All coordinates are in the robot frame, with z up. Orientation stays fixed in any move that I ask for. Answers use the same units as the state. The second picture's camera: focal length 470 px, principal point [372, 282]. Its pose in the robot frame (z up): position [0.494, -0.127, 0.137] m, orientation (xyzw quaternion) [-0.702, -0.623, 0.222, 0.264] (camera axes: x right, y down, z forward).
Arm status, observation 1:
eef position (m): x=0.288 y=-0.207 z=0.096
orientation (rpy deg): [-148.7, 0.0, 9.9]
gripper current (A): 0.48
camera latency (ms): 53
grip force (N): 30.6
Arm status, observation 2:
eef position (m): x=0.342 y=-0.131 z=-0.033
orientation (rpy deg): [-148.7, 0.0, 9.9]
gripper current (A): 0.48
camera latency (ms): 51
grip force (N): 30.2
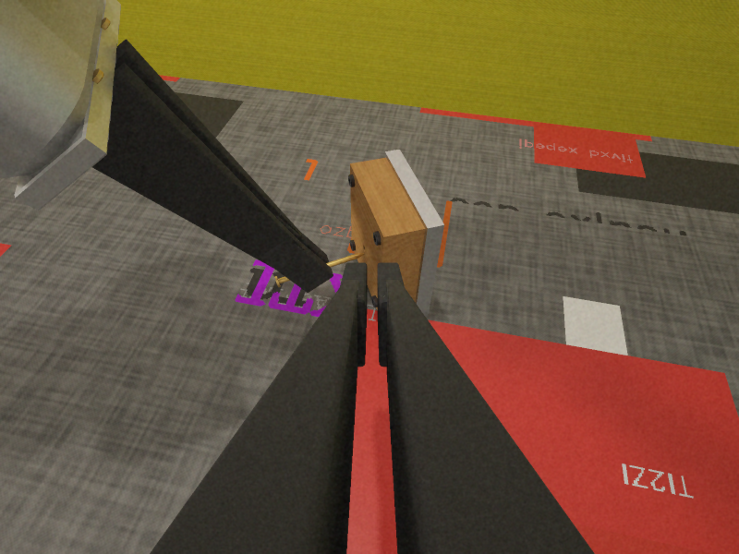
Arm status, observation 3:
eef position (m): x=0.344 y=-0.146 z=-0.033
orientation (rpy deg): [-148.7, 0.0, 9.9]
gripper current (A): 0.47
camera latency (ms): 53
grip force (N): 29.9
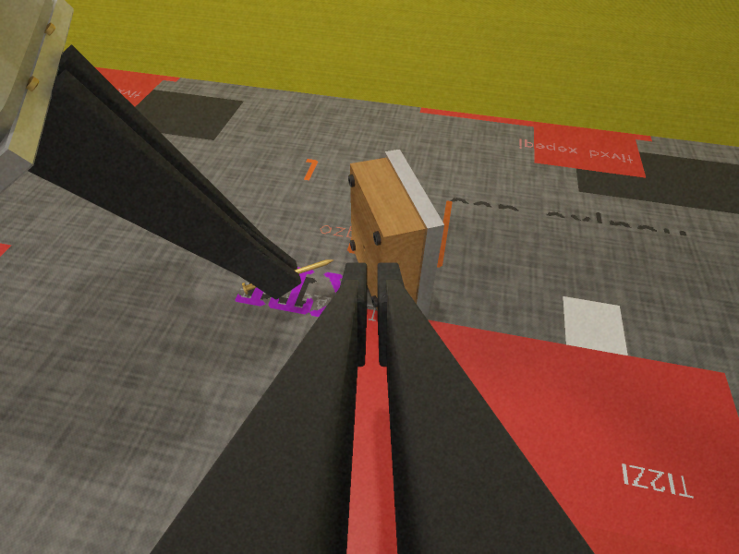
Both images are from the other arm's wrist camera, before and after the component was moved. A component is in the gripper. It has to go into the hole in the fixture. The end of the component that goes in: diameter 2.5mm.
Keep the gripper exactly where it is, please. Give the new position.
x=0.344 y=-0.146 z=-0.033
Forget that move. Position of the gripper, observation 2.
x=0.342 y=-0.131 z=-0.033
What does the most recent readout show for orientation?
[-148.7, 0.0, 9.9]
